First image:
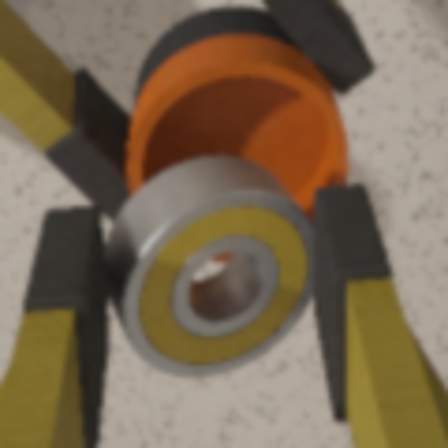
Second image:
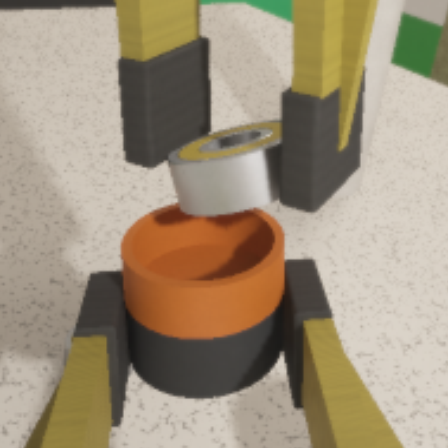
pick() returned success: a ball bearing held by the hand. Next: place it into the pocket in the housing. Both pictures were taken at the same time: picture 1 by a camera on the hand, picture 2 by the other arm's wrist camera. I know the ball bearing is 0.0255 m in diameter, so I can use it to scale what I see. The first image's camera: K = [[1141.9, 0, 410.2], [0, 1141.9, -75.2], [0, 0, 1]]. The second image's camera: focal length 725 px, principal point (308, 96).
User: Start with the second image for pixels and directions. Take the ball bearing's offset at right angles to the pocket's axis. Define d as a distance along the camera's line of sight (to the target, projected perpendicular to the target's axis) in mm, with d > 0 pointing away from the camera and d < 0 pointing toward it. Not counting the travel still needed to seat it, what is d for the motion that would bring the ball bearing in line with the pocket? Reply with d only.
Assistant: -2.3

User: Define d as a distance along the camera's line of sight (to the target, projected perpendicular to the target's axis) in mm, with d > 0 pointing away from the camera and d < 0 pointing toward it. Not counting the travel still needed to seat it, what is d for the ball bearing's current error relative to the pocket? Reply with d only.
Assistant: 2.3

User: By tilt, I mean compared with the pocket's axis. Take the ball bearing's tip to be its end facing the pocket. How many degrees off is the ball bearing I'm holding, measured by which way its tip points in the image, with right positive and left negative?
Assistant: 13°

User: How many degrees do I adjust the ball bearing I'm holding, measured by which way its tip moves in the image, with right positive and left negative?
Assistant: -13°

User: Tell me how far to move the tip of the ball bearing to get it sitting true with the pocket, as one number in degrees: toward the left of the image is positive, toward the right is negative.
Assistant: 13°

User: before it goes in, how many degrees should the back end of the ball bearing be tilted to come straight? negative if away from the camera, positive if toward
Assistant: +13°

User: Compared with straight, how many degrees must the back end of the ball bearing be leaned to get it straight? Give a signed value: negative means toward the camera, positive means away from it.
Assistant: -13°

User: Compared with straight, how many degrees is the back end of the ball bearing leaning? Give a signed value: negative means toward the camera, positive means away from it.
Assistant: +13°

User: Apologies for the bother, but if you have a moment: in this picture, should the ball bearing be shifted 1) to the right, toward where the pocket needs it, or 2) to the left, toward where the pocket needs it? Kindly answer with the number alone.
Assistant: 2
